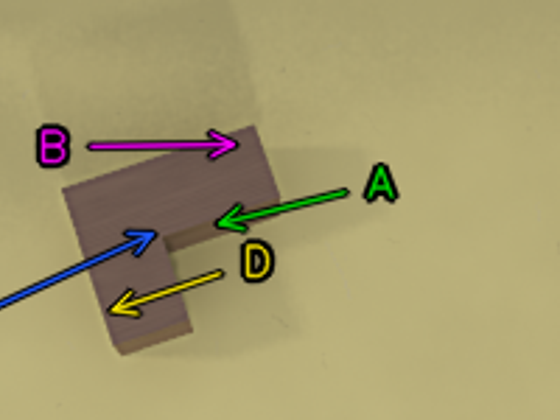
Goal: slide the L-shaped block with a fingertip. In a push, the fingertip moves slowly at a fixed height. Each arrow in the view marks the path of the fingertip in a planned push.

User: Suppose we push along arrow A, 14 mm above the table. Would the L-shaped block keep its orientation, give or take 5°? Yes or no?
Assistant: Yes
